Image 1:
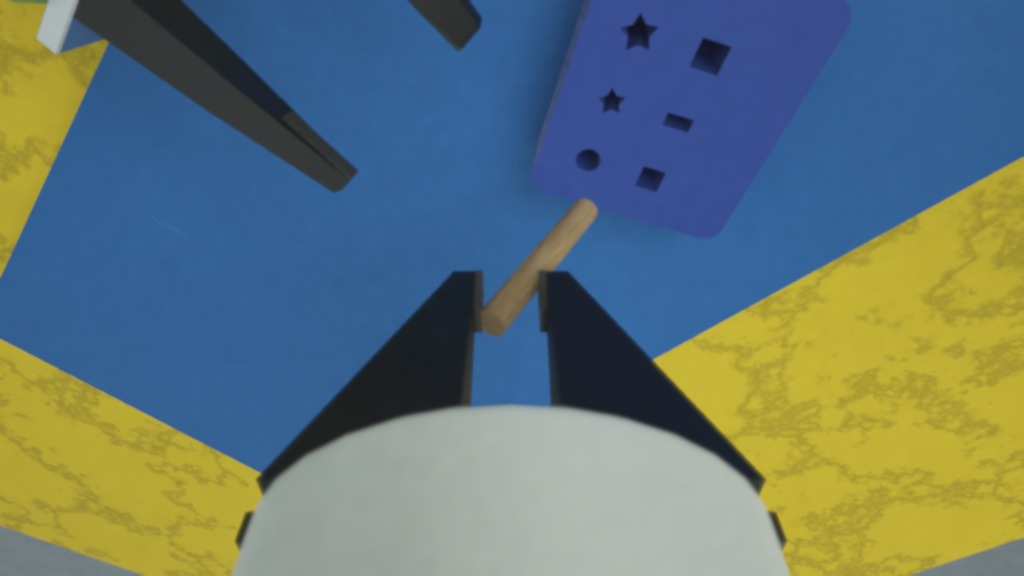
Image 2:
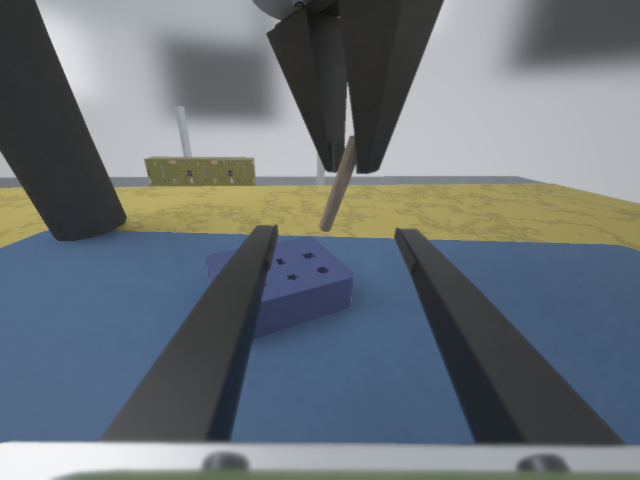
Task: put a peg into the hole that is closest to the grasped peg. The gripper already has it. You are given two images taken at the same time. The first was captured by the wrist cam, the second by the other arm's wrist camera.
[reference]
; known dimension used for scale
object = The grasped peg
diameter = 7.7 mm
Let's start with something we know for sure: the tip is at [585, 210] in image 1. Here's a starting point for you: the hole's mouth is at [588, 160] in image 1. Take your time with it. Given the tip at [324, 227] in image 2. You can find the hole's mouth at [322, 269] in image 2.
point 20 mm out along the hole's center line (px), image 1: [586, 192]
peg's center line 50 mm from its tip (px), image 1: [502, 309]
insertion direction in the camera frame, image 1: [0.11, -0.65, 0.75]
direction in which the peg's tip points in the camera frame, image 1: [0.48, -0.56, 0.67]
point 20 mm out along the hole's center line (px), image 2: [323, 241]
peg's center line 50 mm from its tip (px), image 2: [352, 150]
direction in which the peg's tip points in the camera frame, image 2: [-0.26, 0.72, 0.64]
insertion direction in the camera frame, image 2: [-0.02, 0.91, 0.41]
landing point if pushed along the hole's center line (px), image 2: [323, 269]
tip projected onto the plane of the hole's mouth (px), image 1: [587, 160]

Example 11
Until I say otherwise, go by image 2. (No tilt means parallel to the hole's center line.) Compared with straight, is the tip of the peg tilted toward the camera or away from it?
The tip is tilted 17° away from the camera.

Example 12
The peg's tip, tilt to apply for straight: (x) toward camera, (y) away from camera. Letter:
x

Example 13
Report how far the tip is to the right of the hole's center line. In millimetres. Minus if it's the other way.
0

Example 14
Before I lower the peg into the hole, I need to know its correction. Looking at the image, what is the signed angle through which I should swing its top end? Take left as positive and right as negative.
14°

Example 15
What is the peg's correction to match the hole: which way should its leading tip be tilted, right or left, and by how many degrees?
Right, 14 degrees
